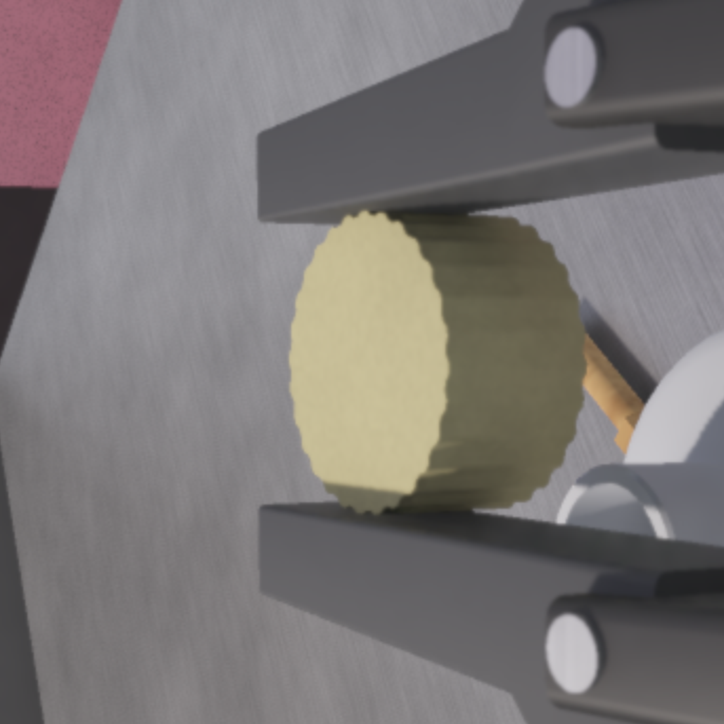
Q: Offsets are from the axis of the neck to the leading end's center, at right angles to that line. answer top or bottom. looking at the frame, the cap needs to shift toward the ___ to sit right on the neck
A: bottom
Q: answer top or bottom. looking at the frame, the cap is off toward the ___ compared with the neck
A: top
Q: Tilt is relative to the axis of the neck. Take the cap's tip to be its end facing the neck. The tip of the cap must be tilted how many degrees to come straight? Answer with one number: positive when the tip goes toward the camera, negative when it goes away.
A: +5°
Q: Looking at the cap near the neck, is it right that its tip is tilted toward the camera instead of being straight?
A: No
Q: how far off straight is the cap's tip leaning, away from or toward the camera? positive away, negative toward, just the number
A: +5°
